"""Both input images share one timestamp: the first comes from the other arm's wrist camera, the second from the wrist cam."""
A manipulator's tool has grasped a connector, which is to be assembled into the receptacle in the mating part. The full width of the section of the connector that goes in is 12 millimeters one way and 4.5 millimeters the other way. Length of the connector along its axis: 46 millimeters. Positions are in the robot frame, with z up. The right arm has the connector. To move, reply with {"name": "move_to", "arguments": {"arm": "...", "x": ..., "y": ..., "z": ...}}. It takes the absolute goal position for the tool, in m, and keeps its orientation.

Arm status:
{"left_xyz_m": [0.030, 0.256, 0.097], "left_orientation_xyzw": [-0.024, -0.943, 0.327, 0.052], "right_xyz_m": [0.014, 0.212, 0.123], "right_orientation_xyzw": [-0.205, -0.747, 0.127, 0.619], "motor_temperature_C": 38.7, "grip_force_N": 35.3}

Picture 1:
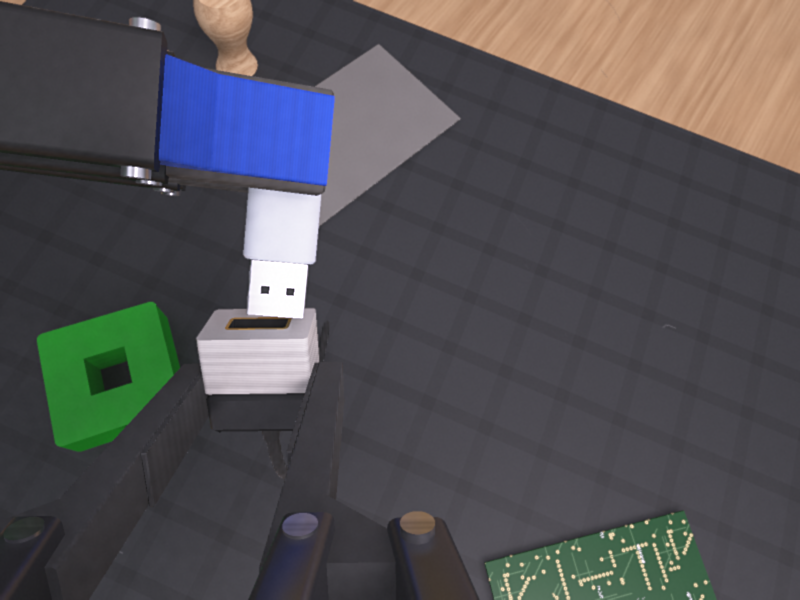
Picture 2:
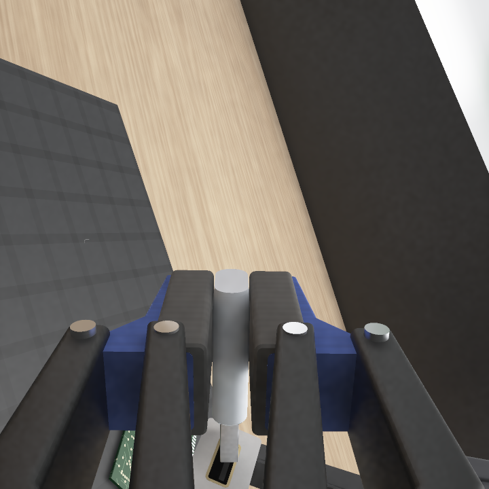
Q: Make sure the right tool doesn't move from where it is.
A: {"name": "move_to", "arguments": {"arm": "right", "x": 0.014, "y": 0.212, "z": 0.123}}
